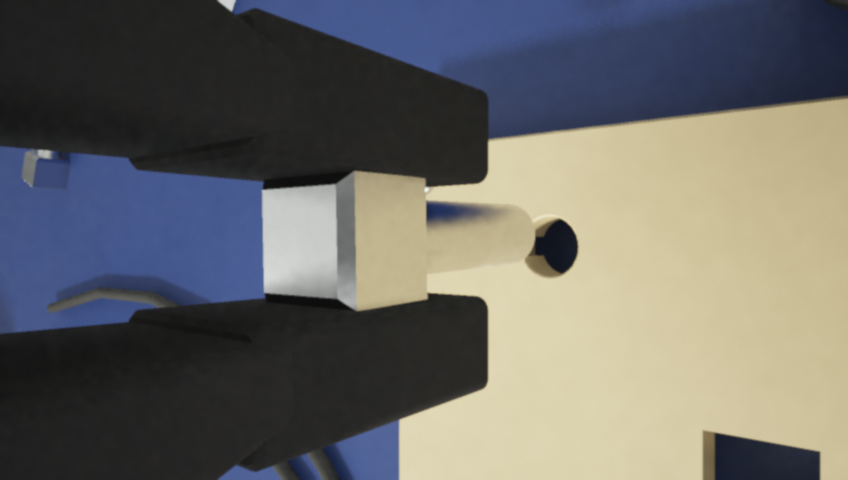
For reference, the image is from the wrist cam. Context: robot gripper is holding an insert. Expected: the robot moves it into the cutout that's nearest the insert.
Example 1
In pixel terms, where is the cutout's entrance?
(548, 246)
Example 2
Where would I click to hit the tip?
(507, 234)
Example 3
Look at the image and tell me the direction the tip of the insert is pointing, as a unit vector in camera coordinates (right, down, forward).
[0.60, -0.02, 0.80]
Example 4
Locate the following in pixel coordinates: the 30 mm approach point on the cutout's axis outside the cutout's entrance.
(415, 249)
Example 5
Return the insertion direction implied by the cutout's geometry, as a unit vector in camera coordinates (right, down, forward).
[0.62, 0.00, 0.79]
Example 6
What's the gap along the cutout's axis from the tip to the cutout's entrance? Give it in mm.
12.2 mm
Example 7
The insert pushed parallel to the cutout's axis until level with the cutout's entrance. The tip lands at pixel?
(551, 234)
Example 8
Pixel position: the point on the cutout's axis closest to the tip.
(504, 247)
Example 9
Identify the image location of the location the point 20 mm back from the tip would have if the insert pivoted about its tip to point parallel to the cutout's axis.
(404, 232)
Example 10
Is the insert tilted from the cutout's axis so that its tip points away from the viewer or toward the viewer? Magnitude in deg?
1 degree away
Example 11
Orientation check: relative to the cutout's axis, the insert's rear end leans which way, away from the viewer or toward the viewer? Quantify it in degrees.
1 degree toward
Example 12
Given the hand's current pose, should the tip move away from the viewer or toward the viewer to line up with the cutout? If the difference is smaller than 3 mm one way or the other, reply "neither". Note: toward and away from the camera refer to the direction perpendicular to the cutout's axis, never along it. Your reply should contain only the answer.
neither
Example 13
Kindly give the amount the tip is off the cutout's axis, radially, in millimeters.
1.7
